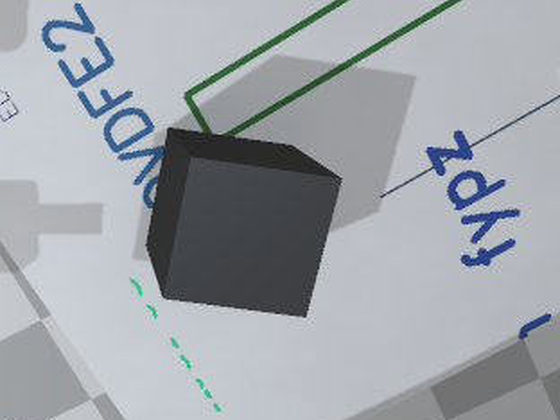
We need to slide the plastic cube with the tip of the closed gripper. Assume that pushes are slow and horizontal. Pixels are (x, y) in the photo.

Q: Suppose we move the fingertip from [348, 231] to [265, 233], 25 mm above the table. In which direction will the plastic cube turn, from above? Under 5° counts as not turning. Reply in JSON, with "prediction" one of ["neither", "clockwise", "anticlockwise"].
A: {"prediction": "clockwise"}
